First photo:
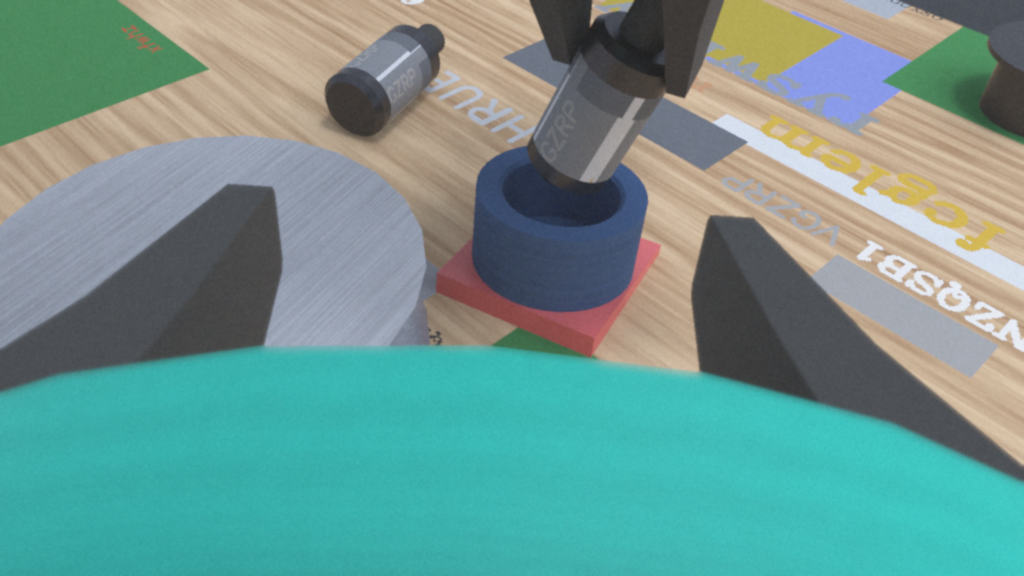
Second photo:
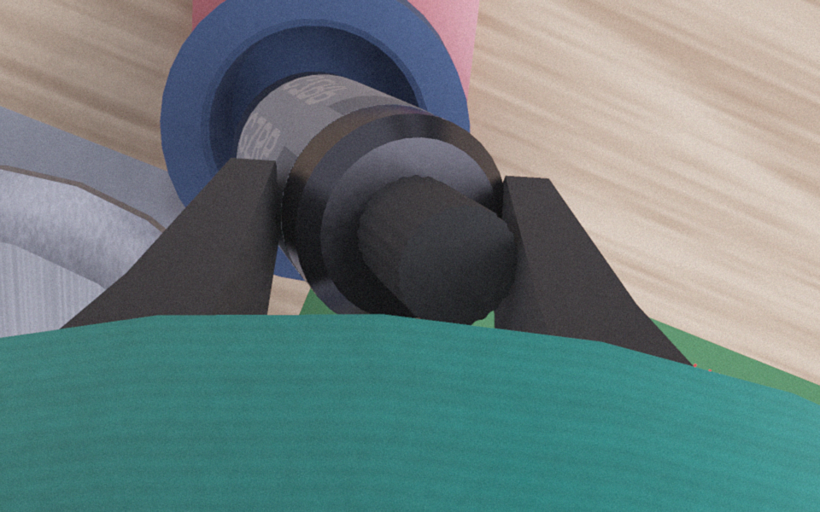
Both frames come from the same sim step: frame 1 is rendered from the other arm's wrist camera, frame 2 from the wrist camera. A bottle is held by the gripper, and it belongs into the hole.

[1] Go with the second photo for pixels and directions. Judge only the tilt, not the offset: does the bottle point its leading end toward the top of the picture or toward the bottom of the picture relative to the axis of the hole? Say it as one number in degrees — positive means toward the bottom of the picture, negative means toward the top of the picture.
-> 0

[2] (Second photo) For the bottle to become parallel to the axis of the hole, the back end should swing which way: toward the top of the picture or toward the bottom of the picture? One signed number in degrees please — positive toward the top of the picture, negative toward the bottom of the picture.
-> 0

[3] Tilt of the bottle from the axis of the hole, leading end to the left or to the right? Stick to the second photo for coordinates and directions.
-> left

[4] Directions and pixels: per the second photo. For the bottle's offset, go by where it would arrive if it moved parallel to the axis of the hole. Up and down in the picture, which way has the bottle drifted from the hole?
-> Down

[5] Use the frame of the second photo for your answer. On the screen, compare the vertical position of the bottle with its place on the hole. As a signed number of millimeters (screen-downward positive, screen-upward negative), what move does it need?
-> -1 mm
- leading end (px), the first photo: (564, 167)
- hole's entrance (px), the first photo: (562, 189)
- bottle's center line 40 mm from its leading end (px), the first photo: (639, 41)
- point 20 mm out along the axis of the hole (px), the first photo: (571, 121)
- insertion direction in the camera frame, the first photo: [-0.08, 0.76, 0.64]
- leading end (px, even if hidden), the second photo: (310, 152)
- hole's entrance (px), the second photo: (315, 136)
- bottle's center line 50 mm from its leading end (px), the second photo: (445, 257)
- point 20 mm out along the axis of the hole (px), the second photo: (300, 167)
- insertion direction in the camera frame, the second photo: [-0.01, -0.32, 0.95]
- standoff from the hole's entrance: 7 mm
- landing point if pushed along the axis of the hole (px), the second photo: (315, 142)
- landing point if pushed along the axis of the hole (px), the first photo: (561, 190)

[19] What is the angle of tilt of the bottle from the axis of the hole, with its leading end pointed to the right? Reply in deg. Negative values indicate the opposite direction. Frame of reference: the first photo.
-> -19

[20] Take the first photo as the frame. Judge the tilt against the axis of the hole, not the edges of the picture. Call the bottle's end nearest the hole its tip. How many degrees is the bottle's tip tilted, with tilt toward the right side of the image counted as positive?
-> -19°

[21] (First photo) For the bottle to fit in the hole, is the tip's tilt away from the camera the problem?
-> Yes

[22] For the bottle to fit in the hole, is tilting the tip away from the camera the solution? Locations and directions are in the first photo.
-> No
